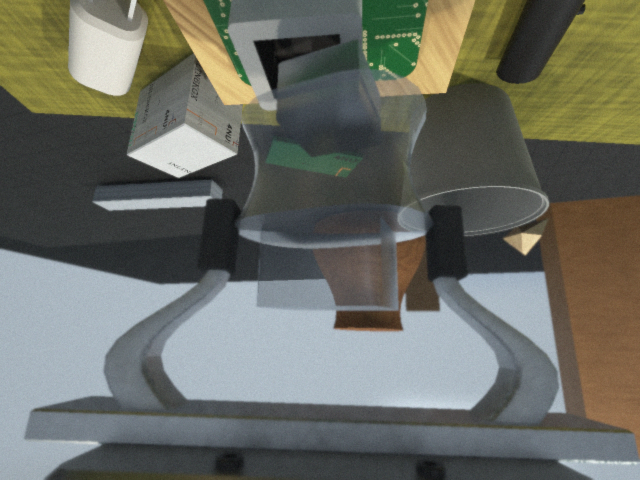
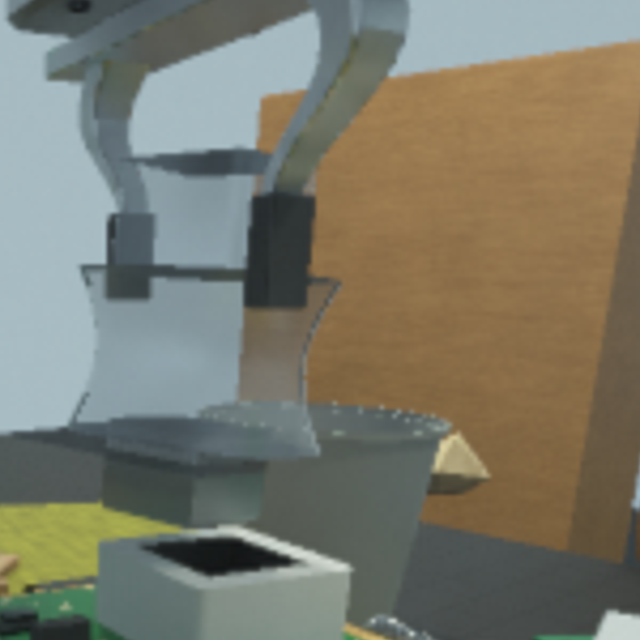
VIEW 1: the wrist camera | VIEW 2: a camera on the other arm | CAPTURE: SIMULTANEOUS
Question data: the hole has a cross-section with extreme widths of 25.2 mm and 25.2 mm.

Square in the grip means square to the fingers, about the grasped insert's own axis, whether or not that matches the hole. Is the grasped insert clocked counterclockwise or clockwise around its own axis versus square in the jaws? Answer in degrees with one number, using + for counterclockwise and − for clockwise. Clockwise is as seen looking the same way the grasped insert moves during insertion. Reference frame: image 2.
23
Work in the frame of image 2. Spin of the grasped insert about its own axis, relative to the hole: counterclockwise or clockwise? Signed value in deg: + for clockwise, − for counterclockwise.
-16
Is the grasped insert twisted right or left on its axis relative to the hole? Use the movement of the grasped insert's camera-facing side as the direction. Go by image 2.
Right
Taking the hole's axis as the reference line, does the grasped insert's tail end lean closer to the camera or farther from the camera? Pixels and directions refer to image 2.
Farther
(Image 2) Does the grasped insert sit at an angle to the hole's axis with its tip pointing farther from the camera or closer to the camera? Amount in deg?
Closer, 3°
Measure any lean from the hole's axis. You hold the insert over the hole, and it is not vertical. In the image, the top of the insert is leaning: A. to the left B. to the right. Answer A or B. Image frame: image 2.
B
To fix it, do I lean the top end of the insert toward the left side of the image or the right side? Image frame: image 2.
Left side
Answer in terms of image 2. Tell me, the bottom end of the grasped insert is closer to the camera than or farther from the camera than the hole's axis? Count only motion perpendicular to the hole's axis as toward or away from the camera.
Farther
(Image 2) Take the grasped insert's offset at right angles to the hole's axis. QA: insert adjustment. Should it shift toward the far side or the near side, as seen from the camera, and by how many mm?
Near side, 6 mm
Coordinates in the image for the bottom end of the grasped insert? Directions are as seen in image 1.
(332, 76)
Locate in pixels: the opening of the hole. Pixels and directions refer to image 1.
(303, 70)
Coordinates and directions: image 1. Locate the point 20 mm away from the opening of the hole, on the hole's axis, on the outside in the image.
(300, 124)
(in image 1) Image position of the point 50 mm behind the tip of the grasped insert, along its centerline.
(330, 238)
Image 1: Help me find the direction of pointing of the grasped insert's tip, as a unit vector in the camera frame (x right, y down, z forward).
[0.02, -0.97, 0.23]
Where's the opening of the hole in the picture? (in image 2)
(220, 554)
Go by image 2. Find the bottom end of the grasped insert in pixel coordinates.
(179, 514)
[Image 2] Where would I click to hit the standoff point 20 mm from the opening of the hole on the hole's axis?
(228, 456)
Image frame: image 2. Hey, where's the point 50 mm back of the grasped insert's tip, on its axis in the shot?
(207, 263)
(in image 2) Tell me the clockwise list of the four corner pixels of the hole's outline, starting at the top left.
(134, 545), (231, 534), (311, 563), (207, 577)
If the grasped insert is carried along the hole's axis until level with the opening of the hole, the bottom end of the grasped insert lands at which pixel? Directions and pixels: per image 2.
(177, 544)
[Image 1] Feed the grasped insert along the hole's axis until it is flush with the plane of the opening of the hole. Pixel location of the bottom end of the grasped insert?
(332, 59)
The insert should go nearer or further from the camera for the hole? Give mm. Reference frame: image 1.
Further, 5 mm.
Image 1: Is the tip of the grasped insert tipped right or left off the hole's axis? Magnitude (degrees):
Left, 1°
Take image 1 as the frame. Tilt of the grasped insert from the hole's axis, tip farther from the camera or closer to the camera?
Closer
